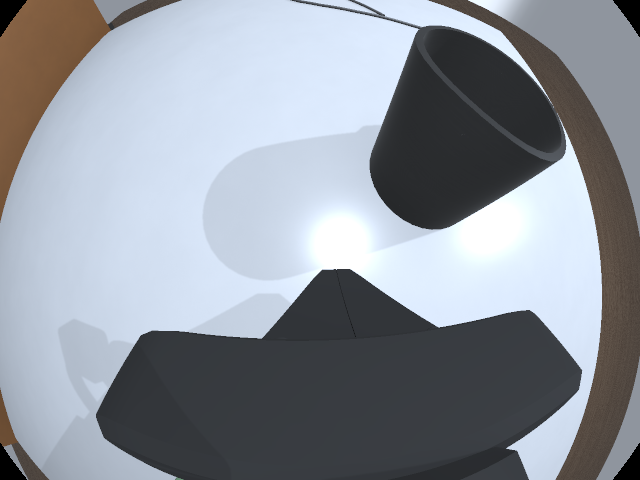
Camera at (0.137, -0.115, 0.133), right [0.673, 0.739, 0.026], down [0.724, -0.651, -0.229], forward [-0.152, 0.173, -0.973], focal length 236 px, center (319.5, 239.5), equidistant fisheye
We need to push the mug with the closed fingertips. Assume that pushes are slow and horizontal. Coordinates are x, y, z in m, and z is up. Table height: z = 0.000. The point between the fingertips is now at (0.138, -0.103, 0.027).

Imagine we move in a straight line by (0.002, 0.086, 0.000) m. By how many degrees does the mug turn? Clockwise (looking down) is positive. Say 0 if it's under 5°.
-13
